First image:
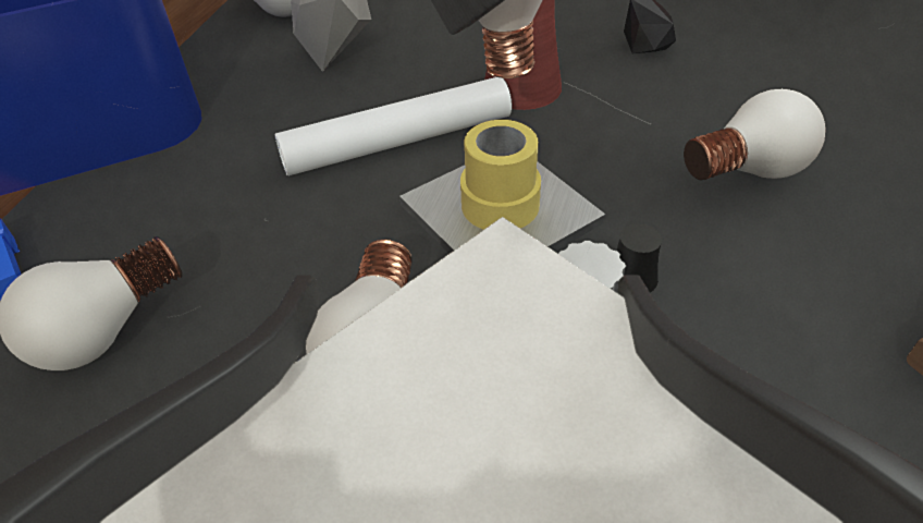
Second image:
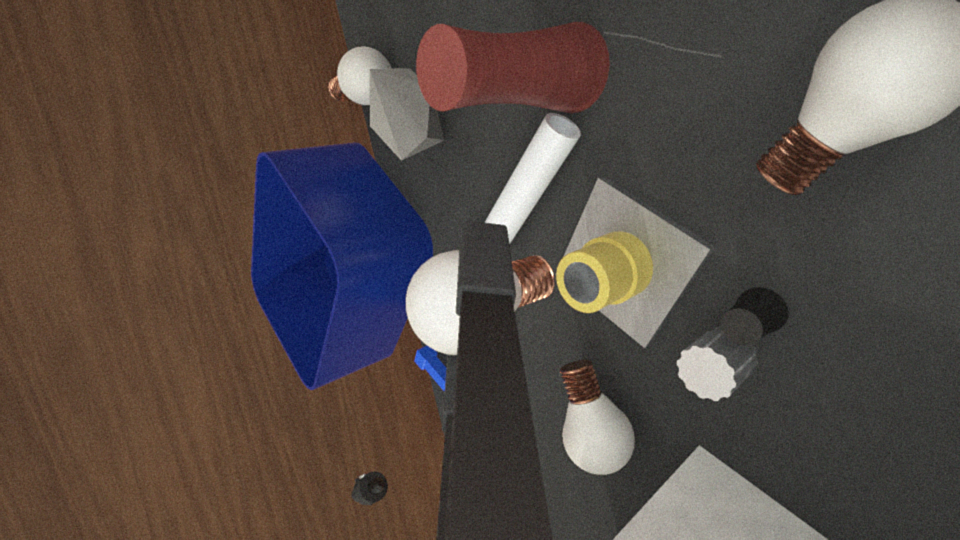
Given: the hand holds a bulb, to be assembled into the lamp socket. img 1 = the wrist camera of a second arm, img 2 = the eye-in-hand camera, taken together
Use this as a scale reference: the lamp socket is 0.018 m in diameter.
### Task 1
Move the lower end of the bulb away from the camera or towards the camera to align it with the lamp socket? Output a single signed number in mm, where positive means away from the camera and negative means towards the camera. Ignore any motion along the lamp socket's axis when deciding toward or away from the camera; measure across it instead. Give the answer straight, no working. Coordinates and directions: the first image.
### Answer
-9

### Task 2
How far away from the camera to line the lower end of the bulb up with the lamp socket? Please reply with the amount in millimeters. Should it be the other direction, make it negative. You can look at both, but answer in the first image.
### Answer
-9

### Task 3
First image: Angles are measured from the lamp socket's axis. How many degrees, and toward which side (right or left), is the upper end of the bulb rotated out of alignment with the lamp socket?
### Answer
5° to the left

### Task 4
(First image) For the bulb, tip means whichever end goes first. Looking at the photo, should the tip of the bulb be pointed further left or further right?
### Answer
It should be pointed further left.

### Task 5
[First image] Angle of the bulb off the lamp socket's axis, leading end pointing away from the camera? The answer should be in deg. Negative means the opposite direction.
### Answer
-3

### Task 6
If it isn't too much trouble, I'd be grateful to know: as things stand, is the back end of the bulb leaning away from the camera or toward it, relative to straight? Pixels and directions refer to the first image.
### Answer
Away
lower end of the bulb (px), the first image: (510, 67)
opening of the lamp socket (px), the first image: (500, 140)
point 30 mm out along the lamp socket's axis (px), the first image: (501, 66)
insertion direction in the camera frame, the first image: [0.03, 0.69, 0.72]
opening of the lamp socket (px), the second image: (581, 282)
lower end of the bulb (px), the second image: (539, 276)
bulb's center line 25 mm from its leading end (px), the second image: (488, 292)
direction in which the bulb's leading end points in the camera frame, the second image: [0.80, -0.23, 0.56]
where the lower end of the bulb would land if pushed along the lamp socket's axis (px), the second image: (578, 260)
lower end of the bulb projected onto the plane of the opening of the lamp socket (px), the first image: (509, 125)

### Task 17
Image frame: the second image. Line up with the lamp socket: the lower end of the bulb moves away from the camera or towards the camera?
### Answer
away

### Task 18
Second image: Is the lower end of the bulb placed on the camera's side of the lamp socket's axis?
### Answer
yes
